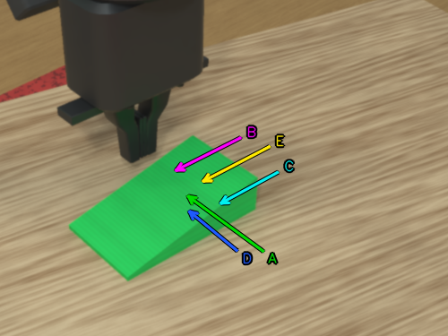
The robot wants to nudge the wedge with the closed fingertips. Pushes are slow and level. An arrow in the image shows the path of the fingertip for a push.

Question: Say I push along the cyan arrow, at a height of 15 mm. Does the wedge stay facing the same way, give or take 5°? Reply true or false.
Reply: false
